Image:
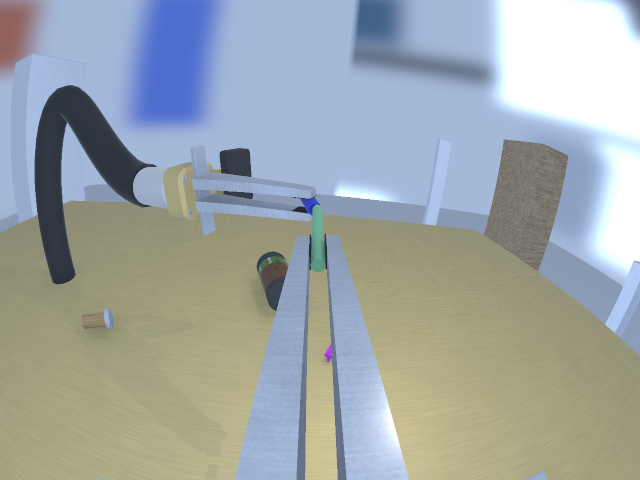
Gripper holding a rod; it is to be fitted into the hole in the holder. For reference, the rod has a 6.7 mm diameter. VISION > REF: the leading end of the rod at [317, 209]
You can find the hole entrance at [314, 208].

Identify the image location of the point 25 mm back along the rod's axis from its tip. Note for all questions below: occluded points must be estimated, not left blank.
[317, 222]
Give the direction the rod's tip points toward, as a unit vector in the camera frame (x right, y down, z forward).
[-0.01, -0.43, 0.90]
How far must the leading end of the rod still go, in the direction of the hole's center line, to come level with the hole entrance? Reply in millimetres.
8.6 mm
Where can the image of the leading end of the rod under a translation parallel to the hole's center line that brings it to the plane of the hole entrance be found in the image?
[314, 205]
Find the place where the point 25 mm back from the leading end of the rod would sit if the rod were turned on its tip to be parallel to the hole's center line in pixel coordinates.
[326, 222]
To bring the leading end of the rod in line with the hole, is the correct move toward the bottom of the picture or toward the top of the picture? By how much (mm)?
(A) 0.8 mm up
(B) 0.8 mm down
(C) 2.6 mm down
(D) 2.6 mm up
C
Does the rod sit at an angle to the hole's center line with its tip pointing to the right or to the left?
Right
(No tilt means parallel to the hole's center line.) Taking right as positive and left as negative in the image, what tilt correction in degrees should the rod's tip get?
-12°
